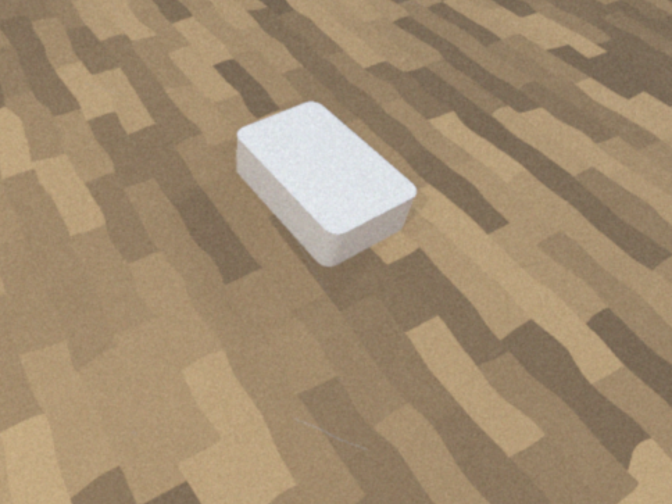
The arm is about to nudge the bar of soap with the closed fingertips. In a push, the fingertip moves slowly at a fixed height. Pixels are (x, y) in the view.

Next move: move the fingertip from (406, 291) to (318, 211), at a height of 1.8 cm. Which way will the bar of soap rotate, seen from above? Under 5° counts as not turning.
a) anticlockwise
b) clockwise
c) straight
b
